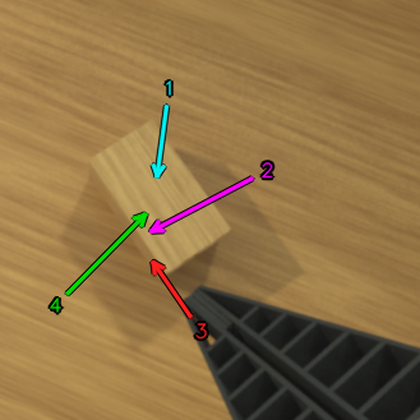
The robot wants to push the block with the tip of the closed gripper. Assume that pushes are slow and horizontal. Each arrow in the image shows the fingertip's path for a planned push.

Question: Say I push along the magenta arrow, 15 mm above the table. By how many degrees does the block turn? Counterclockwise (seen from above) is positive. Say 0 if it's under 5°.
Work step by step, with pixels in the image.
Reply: The push goes from (251, 178) to (151, 230).
In the image, it goes mostly left.
The center of mass is at (156, 201).
The push's line passes below the center of mass.
Pushing left, below the center of mass, turns it clockwise.
Answer: -46
